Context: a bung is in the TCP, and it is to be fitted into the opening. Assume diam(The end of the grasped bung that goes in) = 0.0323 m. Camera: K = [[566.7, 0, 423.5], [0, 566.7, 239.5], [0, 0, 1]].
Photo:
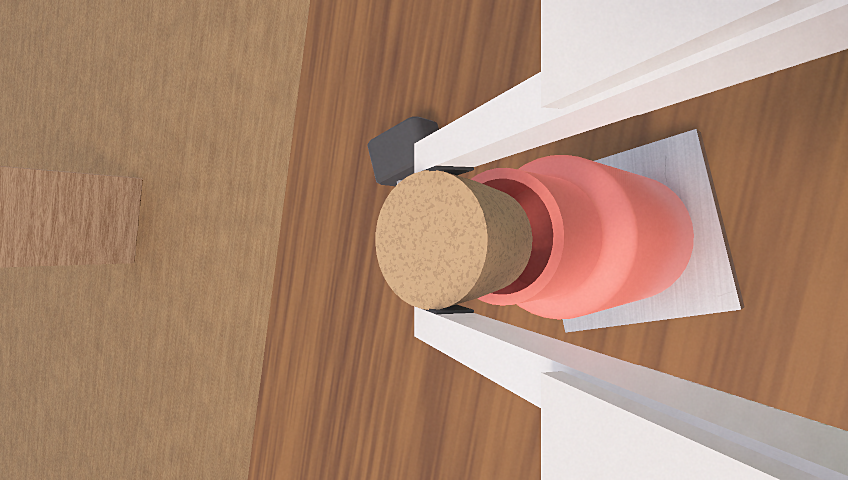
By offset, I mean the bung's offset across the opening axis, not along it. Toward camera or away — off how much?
2.4 mm away from the camera.
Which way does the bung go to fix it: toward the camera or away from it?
Toward the camera, 2.4 mm.
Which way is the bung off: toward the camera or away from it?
Away from the camera, 2.4 mm.
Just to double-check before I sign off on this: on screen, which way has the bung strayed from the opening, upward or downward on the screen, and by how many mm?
Downward, 1.0 mm
